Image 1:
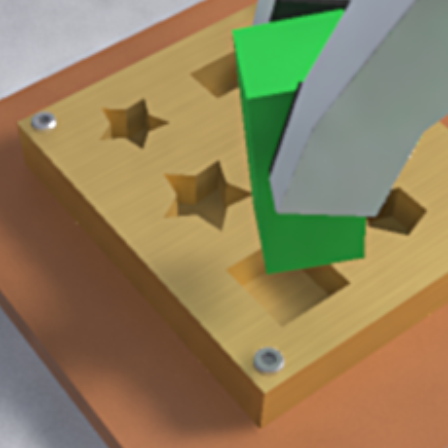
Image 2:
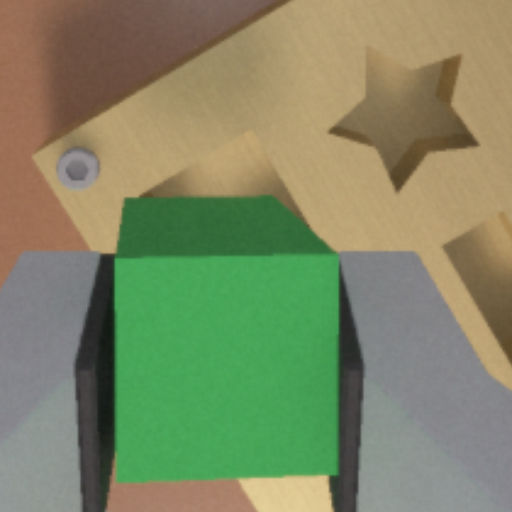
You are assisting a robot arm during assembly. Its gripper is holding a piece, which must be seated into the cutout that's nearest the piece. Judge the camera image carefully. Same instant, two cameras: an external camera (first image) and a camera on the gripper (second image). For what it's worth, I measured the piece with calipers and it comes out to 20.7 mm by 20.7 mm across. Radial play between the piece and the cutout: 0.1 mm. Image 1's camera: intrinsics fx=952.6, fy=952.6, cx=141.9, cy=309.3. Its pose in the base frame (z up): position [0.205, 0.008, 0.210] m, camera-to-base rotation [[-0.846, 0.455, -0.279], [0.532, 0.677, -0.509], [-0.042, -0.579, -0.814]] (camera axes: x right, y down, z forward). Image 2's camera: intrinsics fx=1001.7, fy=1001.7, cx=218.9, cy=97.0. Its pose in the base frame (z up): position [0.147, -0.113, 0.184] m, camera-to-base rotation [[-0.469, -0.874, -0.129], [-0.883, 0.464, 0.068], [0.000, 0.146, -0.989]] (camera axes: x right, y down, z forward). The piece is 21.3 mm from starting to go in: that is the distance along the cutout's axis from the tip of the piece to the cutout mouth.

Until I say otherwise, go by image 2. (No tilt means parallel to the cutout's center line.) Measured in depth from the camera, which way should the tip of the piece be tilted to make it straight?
Toward the camera
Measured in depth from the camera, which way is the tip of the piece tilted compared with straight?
Away from the camera
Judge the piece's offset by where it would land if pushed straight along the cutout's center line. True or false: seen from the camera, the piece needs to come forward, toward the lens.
True
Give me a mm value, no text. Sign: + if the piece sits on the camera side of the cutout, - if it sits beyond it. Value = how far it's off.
-1.8
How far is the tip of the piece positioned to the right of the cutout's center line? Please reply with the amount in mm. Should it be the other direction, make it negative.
-4.2
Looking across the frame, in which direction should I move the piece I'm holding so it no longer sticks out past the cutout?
To the right.
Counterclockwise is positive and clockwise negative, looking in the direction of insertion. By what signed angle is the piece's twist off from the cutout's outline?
-31°
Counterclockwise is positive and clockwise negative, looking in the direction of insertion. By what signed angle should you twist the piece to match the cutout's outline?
+31°
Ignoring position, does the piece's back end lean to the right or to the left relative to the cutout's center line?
right
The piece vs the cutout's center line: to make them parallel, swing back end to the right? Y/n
no
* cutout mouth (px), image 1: (287, 276)
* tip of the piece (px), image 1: (307, 231)
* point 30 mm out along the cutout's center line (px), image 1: (299, 190)
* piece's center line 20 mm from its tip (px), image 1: (303, 162)
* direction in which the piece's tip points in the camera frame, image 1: [0.17, 0.62, 0.76]
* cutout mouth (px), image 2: (228, 218)
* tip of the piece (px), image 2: (199, 270)
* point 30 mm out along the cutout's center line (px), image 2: (230, 279)
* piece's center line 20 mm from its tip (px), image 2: (209, 303)
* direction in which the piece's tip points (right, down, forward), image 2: [-0.08, -0.02, 1.00]
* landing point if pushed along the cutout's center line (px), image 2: (202, 228)
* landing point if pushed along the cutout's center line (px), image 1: (298, 289)
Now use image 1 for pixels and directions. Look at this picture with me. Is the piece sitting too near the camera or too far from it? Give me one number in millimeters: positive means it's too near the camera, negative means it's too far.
+3.6 mm
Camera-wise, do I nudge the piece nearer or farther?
farther
